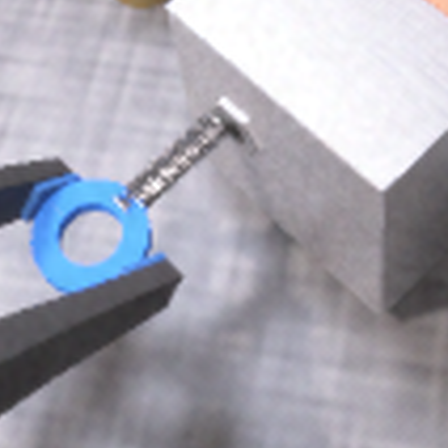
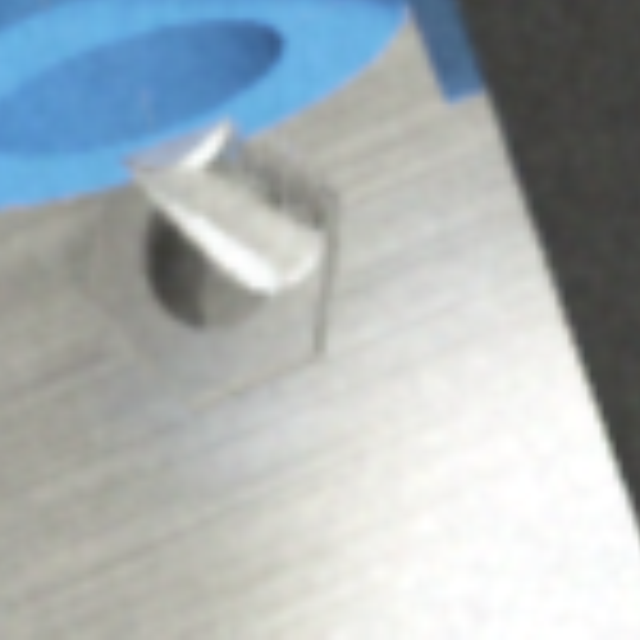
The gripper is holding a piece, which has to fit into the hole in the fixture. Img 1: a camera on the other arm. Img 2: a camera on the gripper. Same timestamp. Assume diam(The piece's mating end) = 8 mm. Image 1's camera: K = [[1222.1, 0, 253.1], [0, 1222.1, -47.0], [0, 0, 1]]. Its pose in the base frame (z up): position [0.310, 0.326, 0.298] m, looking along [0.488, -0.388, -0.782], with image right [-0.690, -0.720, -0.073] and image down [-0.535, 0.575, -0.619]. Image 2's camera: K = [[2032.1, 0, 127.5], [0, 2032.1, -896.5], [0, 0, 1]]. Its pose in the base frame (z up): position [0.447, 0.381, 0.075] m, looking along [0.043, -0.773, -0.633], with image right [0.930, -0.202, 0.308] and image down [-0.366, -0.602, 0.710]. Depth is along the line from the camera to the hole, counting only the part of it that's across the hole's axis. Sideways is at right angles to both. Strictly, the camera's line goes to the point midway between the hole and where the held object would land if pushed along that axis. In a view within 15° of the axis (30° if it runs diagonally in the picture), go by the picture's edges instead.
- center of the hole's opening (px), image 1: (232, 129)
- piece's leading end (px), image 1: (216, 124)
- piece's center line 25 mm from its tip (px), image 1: (137, 196)
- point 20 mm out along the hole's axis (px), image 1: (169, 184)
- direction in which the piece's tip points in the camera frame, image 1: [0.71, -0.60, 0.36]
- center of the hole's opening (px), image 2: (211, 249)
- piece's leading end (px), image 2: (264, 218)
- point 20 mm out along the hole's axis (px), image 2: (148, 188)
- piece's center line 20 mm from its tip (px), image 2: (200, 137)
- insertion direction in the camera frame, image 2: [0.20, 0.60, 0.77]
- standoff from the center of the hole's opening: 1.6 mm
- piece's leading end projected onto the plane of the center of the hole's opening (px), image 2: (268, 223)
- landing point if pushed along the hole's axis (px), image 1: (221, 120)
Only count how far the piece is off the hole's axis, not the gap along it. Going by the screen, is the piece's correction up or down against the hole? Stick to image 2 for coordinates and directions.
The correction is down on the screen.
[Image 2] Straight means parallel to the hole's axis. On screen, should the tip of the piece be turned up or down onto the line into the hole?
up
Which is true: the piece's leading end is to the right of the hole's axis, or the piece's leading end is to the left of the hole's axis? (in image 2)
right
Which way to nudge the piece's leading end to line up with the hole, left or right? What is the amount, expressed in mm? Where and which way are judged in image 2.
3.6 mm left
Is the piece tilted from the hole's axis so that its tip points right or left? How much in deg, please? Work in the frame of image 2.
1° right
